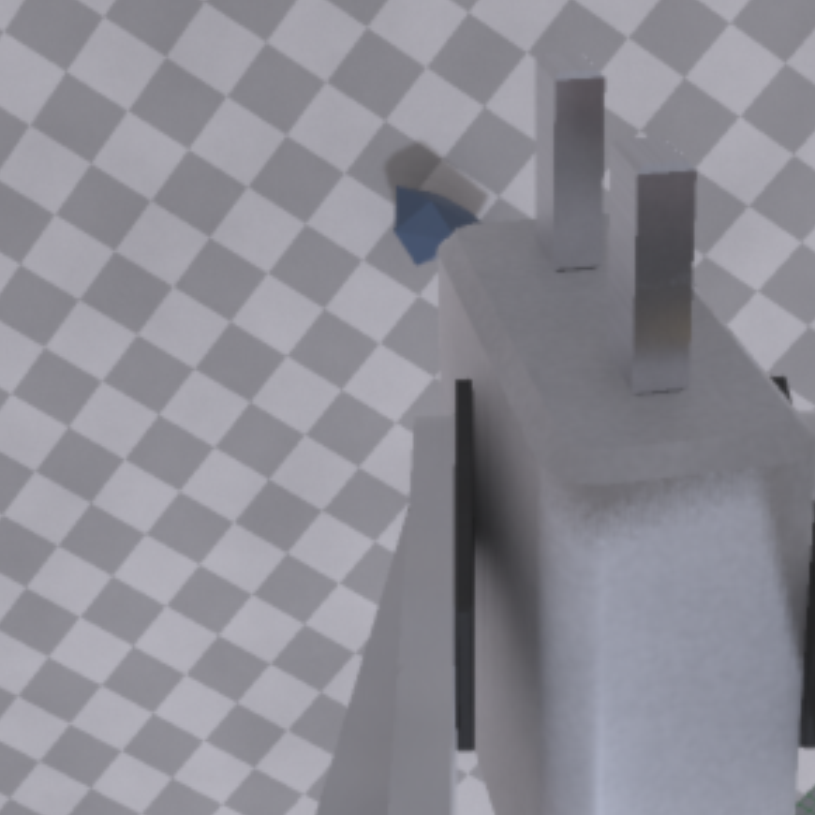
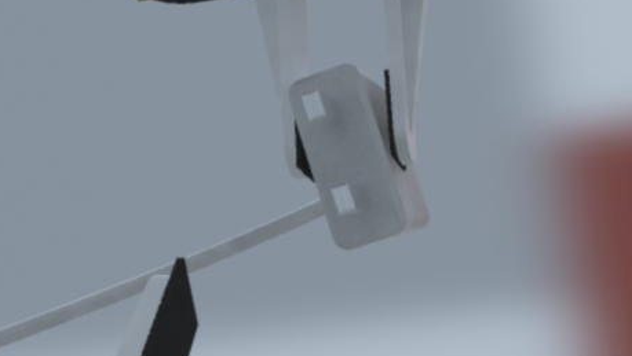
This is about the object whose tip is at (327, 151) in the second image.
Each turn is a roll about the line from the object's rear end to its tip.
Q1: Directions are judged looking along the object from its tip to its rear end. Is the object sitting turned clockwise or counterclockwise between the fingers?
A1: Counterclockwise
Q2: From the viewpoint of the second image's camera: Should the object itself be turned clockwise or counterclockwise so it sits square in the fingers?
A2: Clockwise
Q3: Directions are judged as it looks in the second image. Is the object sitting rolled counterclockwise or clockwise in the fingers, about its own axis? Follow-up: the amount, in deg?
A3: Counterclockwise, 11°
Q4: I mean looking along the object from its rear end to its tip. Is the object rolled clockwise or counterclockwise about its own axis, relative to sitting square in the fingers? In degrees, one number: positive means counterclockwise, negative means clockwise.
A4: -11
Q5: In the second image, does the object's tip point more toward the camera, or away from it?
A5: Toward
